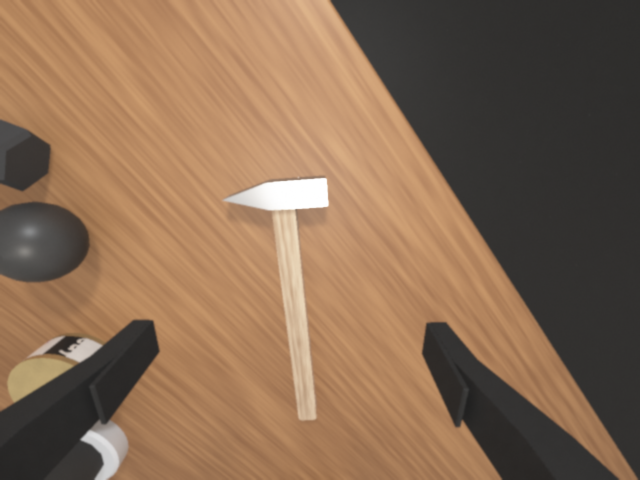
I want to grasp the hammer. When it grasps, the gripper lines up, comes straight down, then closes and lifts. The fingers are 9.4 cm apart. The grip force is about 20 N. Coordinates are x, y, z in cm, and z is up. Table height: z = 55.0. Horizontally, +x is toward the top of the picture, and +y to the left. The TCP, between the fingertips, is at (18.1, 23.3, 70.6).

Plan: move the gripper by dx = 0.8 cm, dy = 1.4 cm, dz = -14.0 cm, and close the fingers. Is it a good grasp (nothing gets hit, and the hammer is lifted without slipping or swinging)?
No
